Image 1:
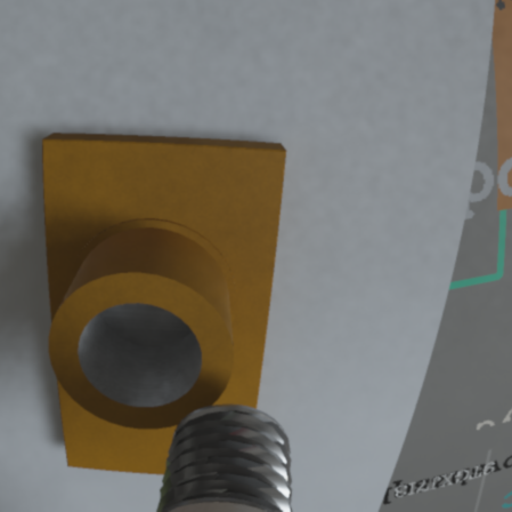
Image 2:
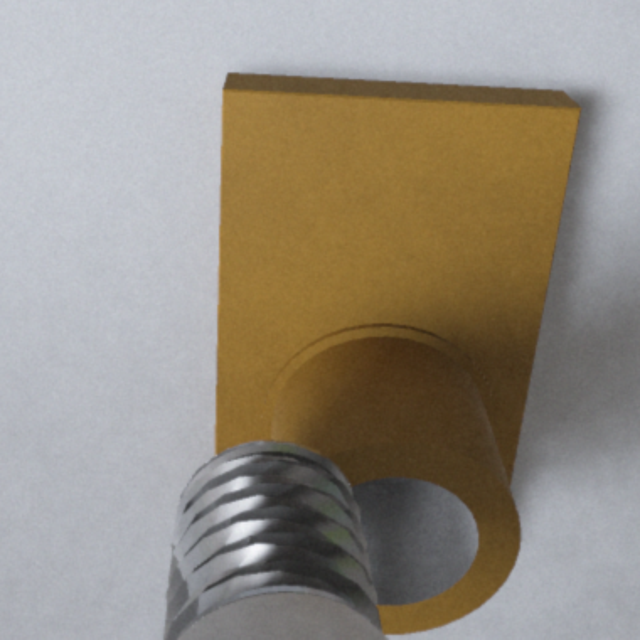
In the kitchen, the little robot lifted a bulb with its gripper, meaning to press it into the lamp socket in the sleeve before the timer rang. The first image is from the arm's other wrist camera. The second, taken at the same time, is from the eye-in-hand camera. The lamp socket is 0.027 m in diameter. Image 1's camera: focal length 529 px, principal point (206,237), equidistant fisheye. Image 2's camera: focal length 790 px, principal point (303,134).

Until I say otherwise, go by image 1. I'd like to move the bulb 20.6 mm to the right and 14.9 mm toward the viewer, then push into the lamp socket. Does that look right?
No. That move goes the wrong way. Swing the bulb's tail end 5° to the right and 4° toward the viewer, pivoting on its leading end. Move the bulb 20.6 mm to the left and 14.9 mm toward the viewer. Then guide it straight in.
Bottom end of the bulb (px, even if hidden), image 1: (230,443)
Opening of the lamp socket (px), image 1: (139,358)
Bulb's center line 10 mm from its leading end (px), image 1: (227,478)
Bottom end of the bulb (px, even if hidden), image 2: (266,512)
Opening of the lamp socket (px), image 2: (393,543)
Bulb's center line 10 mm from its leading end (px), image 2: (269,569)
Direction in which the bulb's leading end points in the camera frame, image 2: [-0.09, -0.28, 0.96]
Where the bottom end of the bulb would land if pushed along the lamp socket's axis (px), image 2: (269,463)
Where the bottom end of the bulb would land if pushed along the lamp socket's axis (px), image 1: (228,416)
